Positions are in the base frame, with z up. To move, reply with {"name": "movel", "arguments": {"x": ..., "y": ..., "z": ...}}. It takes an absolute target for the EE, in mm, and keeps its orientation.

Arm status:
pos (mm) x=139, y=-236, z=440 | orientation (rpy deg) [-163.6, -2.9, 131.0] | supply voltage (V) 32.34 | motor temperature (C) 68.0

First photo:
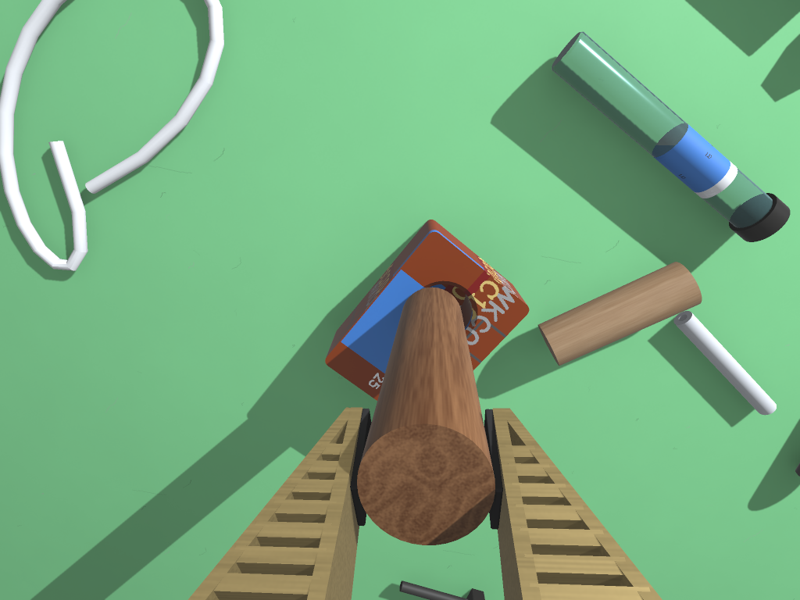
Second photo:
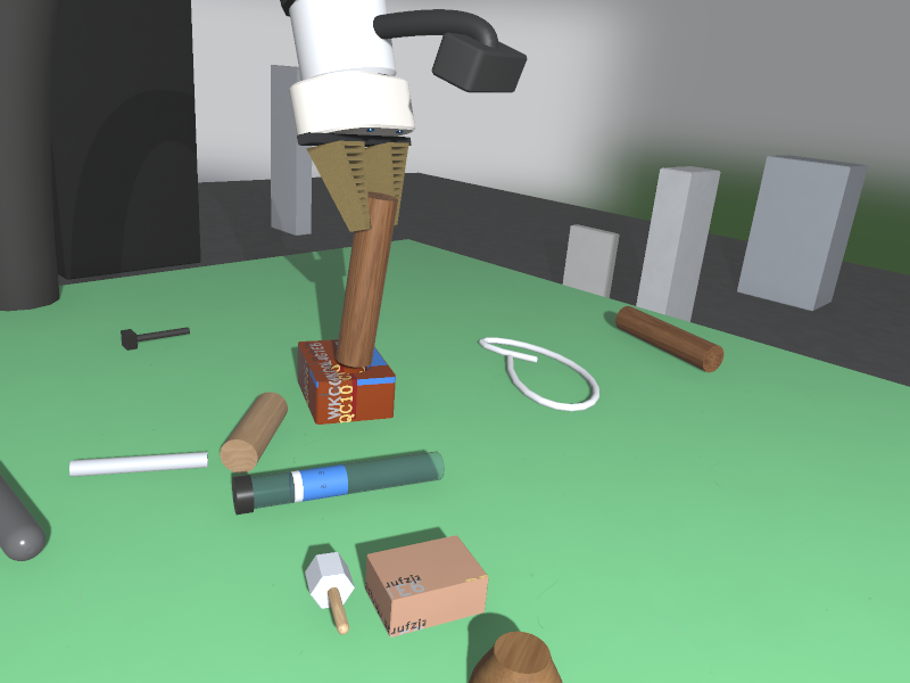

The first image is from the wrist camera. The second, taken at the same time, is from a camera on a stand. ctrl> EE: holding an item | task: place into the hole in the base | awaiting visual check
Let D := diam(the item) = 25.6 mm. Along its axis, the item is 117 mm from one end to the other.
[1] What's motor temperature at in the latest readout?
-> 68.0 C
